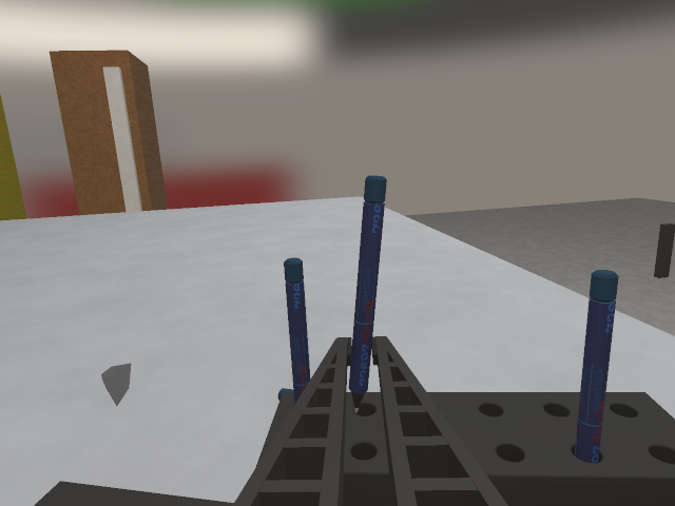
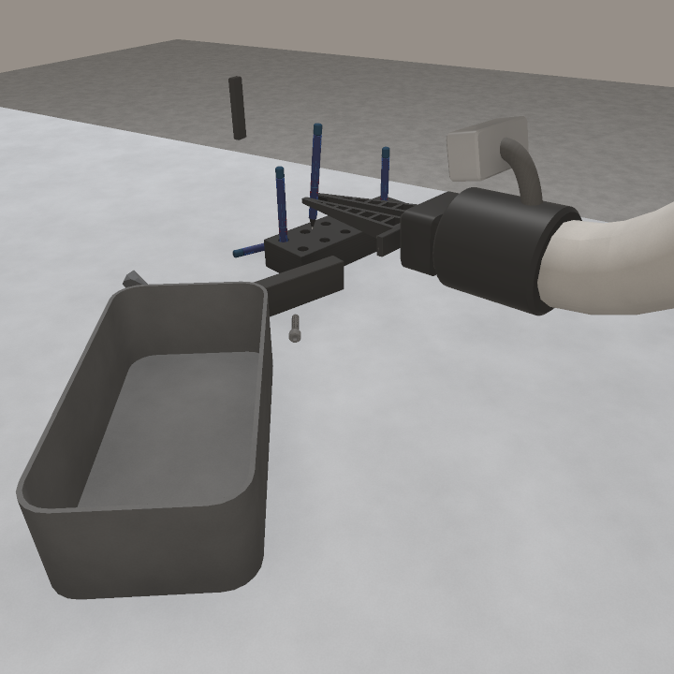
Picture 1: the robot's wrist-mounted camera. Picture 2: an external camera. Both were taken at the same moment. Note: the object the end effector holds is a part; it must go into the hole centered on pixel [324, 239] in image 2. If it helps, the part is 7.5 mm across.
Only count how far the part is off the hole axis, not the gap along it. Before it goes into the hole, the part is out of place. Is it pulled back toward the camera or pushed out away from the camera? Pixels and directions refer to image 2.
Pushed out
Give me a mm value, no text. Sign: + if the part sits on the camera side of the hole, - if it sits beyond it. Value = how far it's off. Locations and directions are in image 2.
-7.9
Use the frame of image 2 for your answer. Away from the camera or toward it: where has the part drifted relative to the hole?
Away from it
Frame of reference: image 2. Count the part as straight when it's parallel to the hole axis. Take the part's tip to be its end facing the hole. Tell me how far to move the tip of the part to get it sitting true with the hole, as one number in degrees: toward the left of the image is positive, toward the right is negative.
-5°
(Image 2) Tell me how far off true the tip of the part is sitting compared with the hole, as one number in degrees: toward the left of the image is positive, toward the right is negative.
5°
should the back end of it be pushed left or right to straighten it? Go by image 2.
left
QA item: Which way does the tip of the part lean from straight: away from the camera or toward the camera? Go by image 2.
The tip leans 4° toward the camera.
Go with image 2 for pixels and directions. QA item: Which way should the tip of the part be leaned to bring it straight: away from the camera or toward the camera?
The tip should be leaned 4° away from the camera.
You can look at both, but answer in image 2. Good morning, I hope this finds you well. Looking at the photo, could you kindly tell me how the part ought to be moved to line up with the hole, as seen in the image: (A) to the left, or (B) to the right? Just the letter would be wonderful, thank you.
B
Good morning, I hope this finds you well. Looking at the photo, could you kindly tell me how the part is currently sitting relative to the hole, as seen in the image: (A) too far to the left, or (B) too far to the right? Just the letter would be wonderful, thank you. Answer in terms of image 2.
A
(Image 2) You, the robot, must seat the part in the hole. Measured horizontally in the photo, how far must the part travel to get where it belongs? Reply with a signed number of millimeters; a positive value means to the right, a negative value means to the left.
+11.2 mm
